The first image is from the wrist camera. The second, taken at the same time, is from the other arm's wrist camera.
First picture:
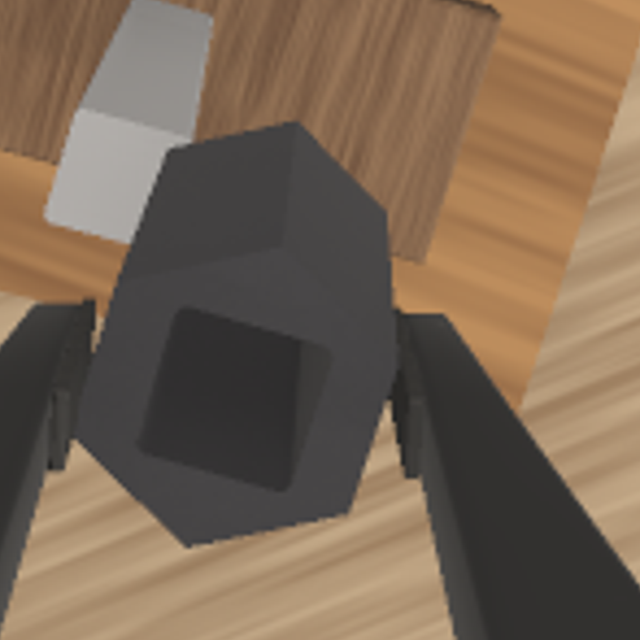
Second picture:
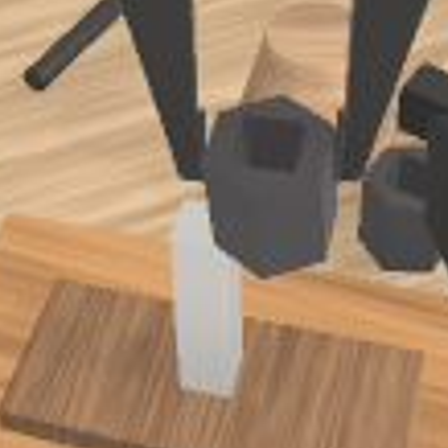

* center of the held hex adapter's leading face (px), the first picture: (259, 239)
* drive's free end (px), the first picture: (118, 179)
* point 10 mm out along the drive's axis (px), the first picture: (105, 220)
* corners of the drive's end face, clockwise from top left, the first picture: (76, 106), (194, 139), (159, 252), (42, 220)
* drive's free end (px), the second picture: (205, 224)
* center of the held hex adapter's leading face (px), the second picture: (276, 228)
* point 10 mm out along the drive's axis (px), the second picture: (203, 192)
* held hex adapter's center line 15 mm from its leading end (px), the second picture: (271, 181)
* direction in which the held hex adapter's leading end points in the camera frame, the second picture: [0.10, 0.71, 0.70]
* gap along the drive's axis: 3.7 mm
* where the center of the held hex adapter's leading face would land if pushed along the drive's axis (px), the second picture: (276, 240)
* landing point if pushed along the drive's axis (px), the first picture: (259, 223)
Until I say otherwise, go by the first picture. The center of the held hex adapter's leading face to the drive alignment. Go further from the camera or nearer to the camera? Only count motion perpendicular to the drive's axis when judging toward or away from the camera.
nearer
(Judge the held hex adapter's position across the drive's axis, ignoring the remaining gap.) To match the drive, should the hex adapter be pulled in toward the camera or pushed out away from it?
Pulled in
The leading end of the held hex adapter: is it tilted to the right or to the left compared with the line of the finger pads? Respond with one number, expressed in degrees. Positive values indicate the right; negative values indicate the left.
+4
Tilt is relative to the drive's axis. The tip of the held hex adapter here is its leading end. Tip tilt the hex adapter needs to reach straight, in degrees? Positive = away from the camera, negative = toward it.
+3°
